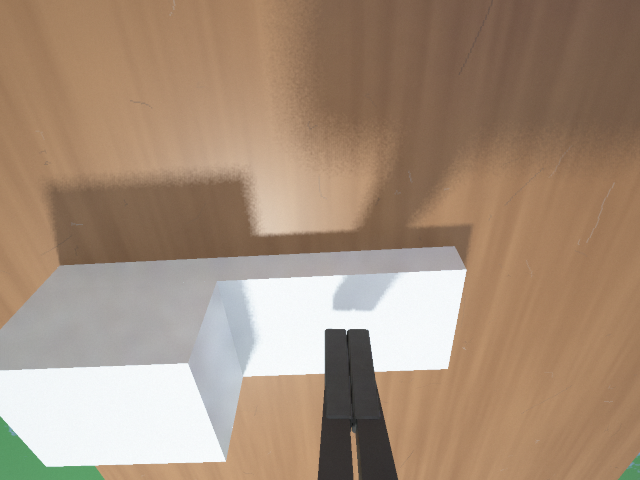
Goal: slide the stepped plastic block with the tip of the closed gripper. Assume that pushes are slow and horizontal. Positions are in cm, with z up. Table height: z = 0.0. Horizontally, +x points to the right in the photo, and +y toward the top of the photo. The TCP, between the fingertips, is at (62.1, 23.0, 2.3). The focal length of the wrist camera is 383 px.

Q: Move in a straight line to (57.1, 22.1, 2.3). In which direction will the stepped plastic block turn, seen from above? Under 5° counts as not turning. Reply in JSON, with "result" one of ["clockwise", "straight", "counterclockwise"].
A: {"result": "straight"}

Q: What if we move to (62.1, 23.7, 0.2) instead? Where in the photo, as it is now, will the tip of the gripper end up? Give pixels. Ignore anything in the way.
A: (343, 279)
